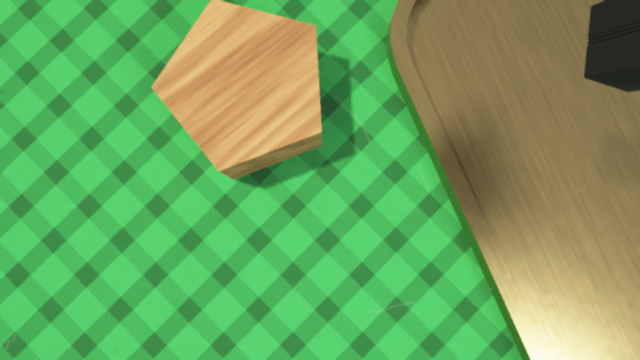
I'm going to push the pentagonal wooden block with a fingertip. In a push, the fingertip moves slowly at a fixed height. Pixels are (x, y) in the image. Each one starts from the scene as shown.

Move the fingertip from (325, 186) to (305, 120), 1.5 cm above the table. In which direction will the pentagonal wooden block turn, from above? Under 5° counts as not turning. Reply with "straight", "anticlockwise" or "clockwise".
anticlockwise

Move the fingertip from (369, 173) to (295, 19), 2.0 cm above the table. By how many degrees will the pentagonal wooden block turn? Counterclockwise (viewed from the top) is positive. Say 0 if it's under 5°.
17
